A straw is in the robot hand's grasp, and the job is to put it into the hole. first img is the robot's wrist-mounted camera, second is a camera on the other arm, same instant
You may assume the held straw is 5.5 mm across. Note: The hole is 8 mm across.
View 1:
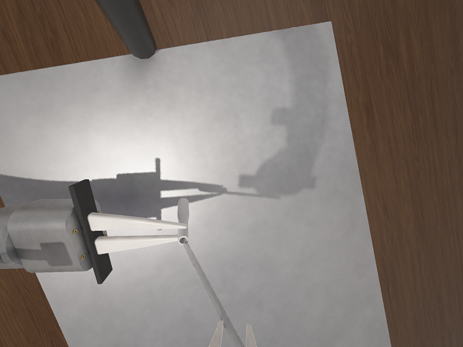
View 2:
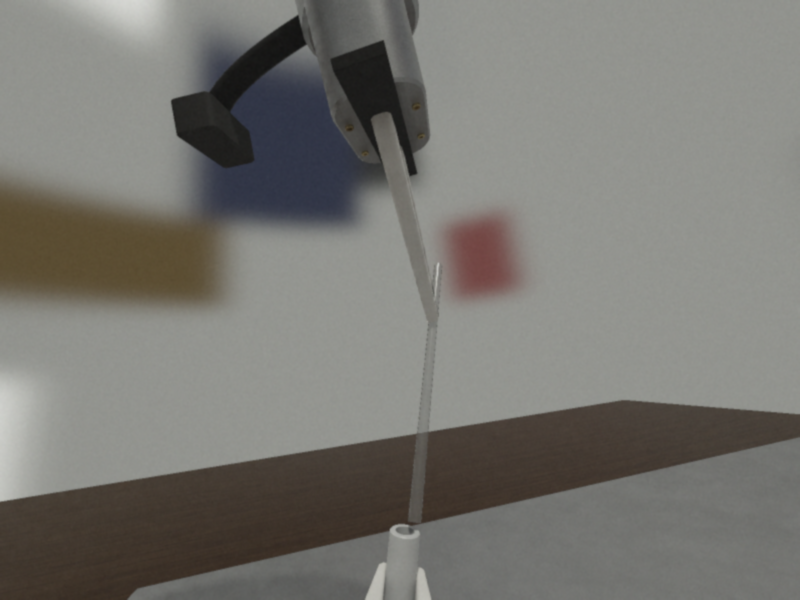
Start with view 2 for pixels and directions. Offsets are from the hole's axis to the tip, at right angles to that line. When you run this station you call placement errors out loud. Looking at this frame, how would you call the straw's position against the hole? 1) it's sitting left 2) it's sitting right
2
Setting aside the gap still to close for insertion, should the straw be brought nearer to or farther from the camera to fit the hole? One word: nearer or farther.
nearer
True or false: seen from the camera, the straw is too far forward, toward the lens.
False
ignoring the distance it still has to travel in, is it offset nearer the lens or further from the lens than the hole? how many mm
further from the lens, 2.6 mm
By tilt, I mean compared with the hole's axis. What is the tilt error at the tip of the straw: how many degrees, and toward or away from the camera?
17° toward the camera
